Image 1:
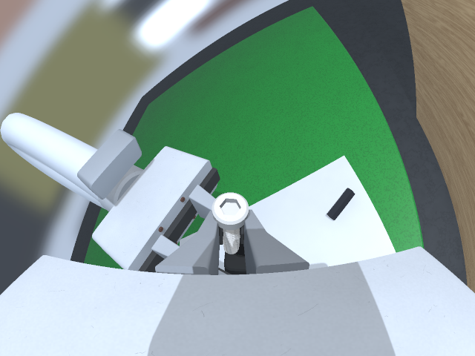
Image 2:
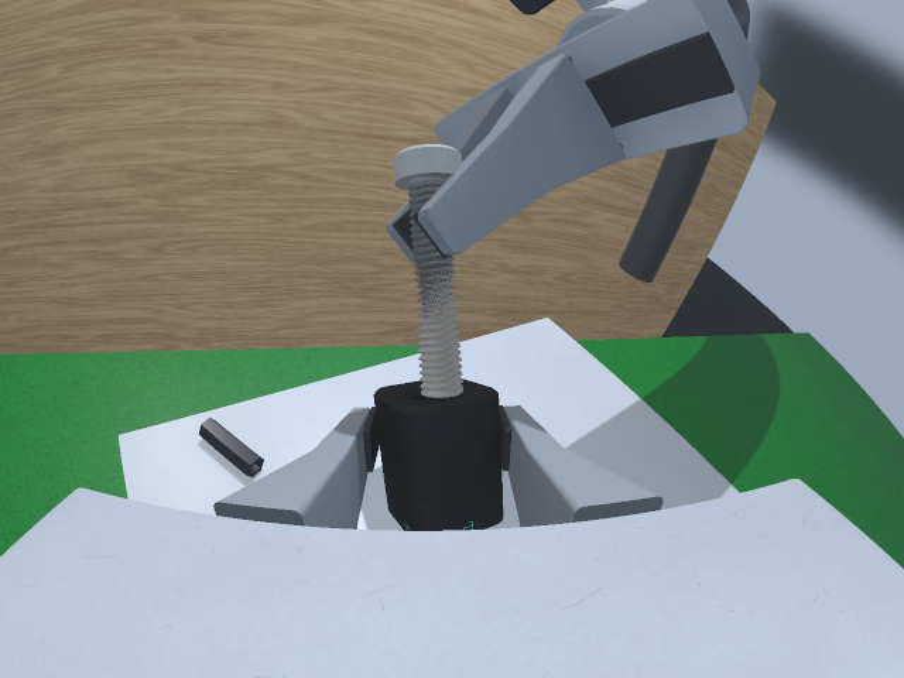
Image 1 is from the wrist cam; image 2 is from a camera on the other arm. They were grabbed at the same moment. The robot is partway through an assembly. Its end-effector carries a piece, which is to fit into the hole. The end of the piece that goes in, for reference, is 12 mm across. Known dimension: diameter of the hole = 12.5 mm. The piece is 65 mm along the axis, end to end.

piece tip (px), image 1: (231, 247)
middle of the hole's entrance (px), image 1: (241, 247)
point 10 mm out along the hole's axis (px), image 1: (242, 243)
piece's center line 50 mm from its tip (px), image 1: (230, 219)
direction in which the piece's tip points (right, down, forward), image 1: [0.02, 0.59, 0.81]
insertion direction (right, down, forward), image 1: [0.00, 0.60, 0.80]
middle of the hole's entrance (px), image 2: (428, 393)
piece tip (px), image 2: (442, 393)
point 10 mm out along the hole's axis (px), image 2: (425, 359)
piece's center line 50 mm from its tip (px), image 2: (430, 208)
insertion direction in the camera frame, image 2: [0.08, 0.99, 0.10]
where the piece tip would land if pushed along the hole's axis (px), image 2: (442, 398)
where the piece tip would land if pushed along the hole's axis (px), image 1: (231, 247)

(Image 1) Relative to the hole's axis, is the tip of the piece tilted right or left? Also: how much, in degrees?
right, 1°

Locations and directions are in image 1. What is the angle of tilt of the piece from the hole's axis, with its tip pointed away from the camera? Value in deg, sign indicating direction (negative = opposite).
1

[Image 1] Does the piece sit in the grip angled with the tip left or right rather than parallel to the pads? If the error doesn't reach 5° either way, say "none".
none

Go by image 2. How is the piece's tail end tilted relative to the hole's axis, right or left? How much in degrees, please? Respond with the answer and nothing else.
right, 1°

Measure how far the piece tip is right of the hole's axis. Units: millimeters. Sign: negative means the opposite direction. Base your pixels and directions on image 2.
4
